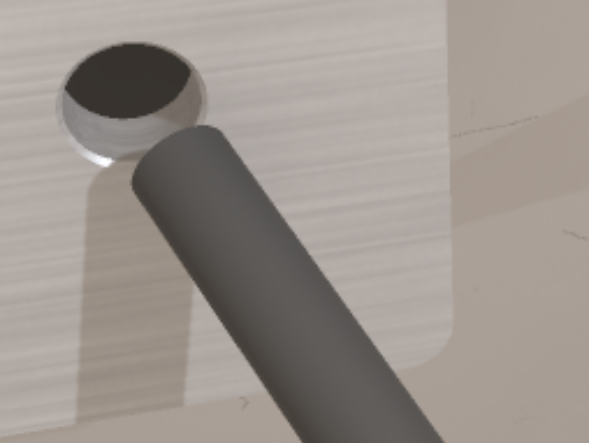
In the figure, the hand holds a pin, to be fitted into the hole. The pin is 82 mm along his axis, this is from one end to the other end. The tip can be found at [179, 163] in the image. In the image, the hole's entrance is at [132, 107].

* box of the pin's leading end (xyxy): [131, 125, 225, 200]
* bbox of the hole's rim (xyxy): [62, 46, 202, 164]
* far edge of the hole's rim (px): [143, 163]
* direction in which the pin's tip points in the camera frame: [-0.56, -0.70, 0.44]
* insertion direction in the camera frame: [-0.24, -0.56, 0.79]
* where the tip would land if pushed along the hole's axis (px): [173, 134]
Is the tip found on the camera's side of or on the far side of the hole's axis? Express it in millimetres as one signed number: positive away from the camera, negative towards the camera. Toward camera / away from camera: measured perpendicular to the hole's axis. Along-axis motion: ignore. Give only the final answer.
3.5
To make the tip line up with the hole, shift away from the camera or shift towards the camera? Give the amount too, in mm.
3.5 mm towards
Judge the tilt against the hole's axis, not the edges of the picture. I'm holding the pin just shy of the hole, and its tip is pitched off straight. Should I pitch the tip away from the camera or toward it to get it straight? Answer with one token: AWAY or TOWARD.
AWAY
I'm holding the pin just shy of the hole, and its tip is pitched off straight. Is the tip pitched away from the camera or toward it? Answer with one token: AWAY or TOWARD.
TOWARD
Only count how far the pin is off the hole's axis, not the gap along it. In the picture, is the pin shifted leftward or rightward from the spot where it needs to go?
It's shifted rightward.
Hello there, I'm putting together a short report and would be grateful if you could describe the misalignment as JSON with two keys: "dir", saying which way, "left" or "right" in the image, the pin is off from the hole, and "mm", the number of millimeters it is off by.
{"dir": "right", "mm": 3.0}
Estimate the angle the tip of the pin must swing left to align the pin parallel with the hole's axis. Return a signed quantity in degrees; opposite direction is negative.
-20
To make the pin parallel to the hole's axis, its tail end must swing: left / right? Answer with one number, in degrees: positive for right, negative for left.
-20
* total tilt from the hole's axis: 29°
